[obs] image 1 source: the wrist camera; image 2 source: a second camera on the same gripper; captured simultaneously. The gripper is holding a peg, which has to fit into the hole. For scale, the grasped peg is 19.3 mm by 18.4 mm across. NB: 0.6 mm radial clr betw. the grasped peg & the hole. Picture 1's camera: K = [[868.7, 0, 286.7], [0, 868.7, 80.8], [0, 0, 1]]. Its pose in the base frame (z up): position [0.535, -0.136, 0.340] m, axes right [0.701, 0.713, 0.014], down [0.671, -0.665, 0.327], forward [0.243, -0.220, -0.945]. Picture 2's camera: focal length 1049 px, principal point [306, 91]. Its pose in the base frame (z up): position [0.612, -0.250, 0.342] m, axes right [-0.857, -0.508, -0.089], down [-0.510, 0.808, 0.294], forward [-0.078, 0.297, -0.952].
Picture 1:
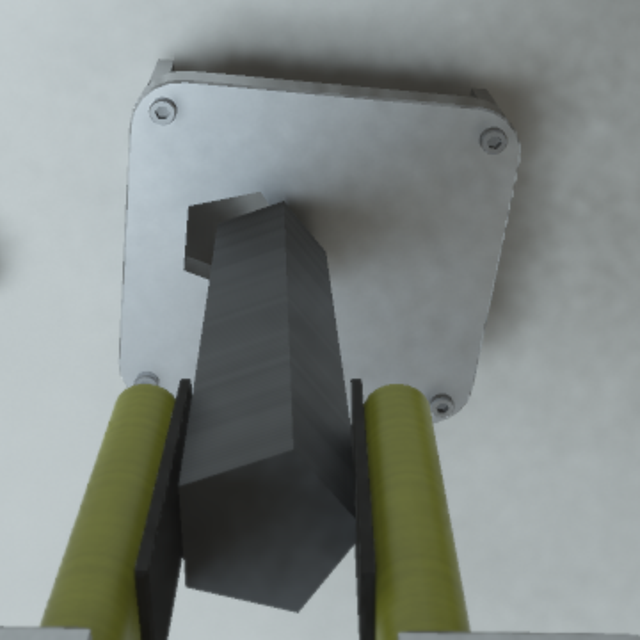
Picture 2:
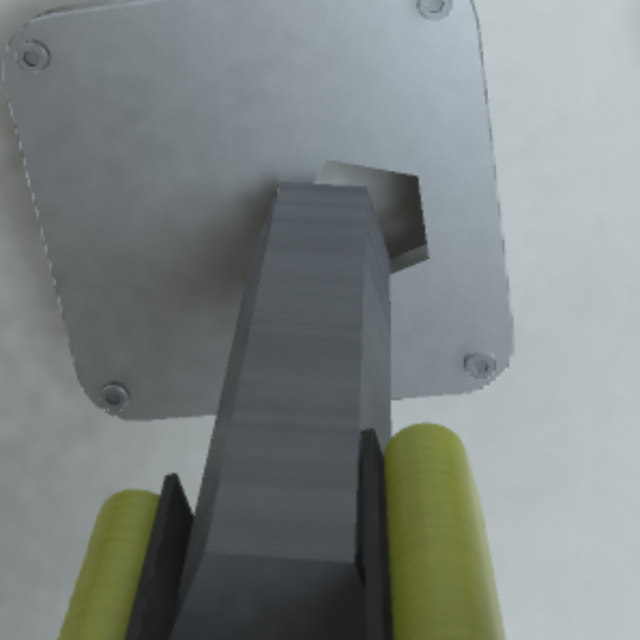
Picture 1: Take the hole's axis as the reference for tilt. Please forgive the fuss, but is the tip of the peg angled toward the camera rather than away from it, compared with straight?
No
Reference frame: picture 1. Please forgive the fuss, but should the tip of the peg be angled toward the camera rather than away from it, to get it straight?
Yes
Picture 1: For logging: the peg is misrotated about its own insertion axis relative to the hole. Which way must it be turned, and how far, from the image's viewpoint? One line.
clockwise 7 degrees
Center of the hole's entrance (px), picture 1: [235, 242]
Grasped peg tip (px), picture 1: [267, 254]
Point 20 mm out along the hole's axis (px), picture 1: [230, 308]
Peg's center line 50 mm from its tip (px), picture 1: [265, 439]
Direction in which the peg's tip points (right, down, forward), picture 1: [-0.02, -0.24, 0.97]
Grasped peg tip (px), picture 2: [321, 236]
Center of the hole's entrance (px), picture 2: [361, 224]
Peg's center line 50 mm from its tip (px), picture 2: [292, 500]
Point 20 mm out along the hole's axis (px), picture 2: [355, 291]
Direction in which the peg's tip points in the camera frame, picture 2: [0.07, -0.38, 0.92]
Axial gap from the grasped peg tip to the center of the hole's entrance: 0.28 cm
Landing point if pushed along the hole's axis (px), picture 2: [323, 228]
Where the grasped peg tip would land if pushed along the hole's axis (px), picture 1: [267, 245]
